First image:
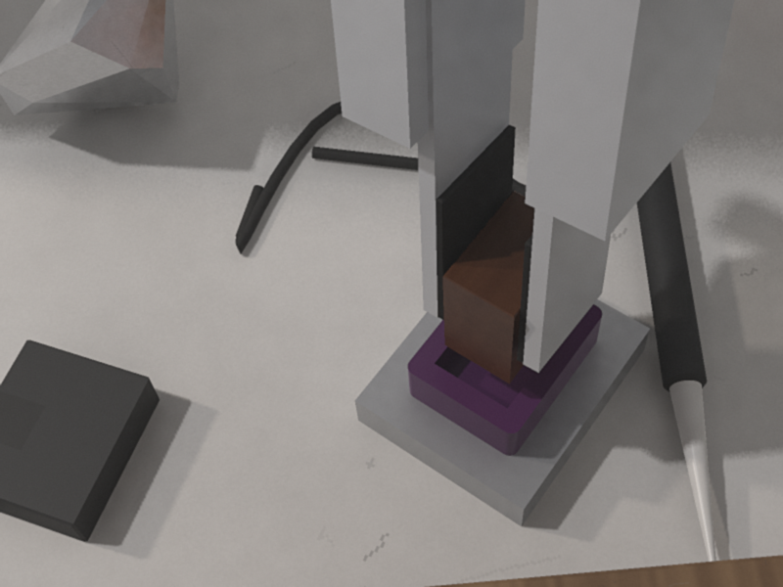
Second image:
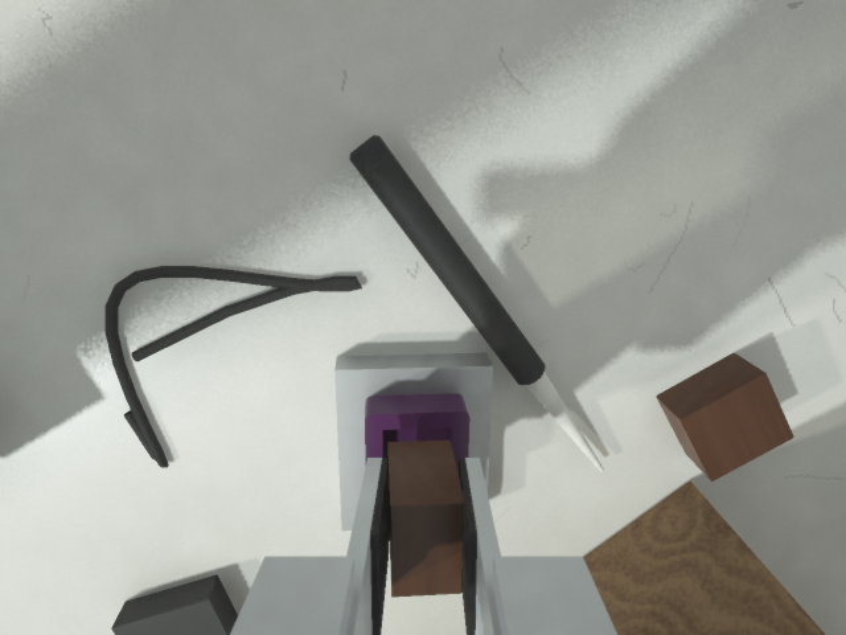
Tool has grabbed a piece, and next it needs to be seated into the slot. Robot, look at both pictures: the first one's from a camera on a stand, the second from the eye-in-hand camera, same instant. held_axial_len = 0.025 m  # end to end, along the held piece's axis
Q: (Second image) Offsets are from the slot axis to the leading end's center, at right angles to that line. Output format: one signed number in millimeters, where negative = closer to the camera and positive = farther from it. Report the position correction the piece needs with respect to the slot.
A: 1
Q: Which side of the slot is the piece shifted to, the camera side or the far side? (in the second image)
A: The camera side, 1 mm.
